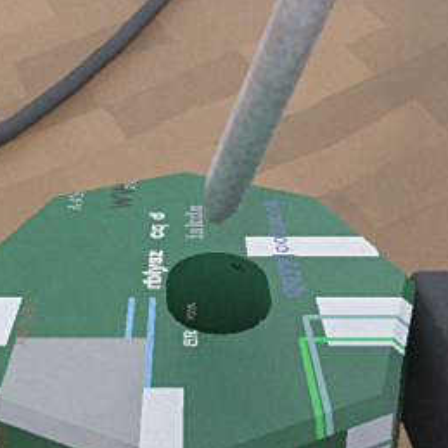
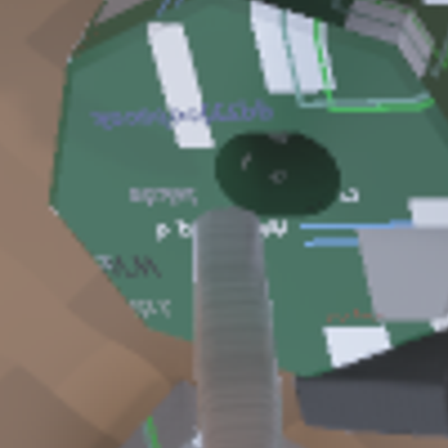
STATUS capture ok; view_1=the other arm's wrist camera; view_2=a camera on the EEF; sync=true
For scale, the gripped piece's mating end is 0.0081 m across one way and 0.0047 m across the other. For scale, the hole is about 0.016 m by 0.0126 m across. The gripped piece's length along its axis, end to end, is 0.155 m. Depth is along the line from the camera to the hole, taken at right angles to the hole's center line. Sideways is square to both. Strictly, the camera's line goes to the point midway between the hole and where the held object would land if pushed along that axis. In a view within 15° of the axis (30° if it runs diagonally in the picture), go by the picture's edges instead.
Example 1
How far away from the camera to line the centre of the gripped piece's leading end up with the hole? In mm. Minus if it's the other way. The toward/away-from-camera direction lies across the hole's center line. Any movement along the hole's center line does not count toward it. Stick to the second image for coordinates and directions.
-2.4

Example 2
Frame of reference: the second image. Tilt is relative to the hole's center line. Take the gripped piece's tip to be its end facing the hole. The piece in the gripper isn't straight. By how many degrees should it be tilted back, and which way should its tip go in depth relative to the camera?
23°, tip toward the camera

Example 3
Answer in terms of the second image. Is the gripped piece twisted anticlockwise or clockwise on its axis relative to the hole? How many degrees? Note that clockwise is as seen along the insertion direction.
clockwise, 7 deg

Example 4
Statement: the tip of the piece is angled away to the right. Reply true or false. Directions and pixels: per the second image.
false

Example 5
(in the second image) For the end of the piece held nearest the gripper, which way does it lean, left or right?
right
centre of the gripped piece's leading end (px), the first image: (215, 208)
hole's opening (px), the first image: (217, 289)
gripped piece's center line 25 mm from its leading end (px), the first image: (282, 53)
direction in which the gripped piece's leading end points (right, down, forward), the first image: [-0.25, 0.77, 0.59]
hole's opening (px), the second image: (277, 175)
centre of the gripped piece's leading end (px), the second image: (226, 218)
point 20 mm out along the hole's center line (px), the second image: (235, 273)
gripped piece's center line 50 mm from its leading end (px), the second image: (237, 380)
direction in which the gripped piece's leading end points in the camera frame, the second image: [-0.06, -0.40, 0.91]
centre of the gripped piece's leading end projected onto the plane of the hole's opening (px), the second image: (244, 177)
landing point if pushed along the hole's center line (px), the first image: (214, 269)

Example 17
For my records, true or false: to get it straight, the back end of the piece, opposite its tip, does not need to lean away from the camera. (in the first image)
False

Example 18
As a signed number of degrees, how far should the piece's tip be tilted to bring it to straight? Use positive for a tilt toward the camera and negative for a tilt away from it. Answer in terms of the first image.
+19°

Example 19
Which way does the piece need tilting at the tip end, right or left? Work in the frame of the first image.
Right

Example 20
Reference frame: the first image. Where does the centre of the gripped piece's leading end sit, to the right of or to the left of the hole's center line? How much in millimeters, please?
left, 0.4 mm
